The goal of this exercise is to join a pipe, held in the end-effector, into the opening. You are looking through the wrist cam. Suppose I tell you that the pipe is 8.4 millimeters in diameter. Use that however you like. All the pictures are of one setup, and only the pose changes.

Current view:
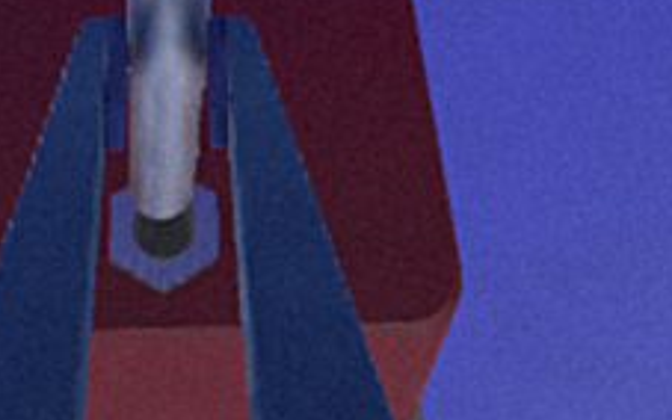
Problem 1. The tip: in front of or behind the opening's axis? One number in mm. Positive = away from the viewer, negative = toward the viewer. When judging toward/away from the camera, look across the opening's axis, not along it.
-4.6

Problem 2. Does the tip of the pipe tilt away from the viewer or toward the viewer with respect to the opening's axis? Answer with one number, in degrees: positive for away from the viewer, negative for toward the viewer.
3

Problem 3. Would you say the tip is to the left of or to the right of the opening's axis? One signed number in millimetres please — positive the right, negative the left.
-0.4
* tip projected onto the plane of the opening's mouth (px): (161, 258)

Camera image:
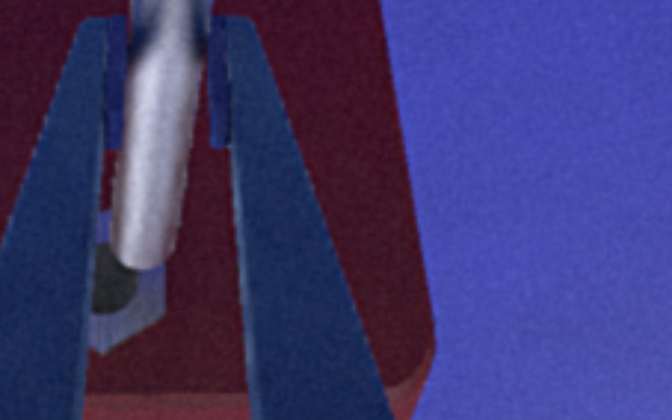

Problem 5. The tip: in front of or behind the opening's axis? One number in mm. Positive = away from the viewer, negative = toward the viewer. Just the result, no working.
0.2

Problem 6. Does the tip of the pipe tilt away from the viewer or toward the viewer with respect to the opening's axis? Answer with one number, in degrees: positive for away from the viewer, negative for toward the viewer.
-6

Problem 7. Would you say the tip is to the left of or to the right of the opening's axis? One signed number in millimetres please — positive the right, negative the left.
4.9
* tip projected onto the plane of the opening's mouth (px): (142, 274)
